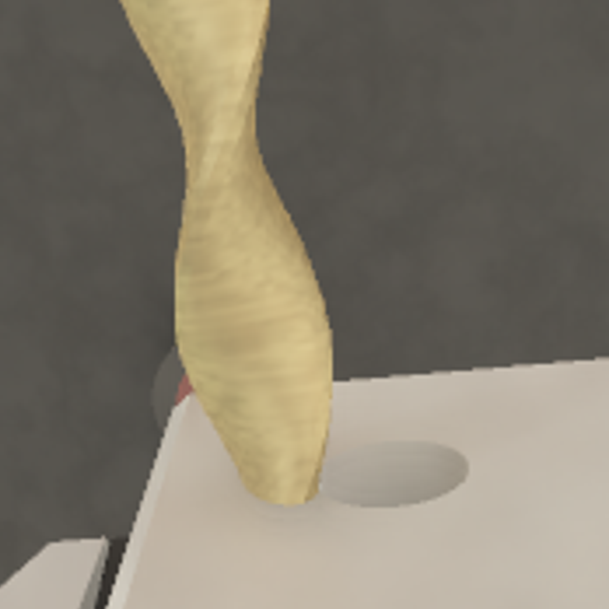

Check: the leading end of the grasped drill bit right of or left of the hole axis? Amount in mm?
left, 6.9 mm

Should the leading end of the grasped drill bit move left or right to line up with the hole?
right

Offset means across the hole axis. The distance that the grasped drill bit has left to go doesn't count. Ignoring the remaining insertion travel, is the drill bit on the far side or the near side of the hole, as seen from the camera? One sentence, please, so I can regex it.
It is on the near side.

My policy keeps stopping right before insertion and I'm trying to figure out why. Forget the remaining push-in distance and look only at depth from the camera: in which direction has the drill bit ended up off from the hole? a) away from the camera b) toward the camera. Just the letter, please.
b

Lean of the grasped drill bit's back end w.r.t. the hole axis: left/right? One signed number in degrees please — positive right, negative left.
-2

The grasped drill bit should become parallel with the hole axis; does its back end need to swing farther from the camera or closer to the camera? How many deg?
closer, 6 degrees

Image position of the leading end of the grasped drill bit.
(279, 483)

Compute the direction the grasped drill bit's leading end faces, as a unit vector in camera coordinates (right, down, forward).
[0.12, 0.93, 0.35]

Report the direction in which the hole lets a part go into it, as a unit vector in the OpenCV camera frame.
[0.08, 0.89, 0.44]

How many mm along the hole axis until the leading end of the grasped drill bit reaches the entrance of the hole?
0.6 mm

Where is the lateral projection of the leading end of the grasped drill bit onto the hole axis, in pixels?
(391, 462)

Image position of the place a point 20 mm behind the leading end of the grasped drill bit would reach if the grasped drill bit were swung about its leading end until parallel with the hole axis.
(233, 148)

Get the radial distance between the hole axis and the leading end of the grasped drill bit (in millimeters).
7.0 mm
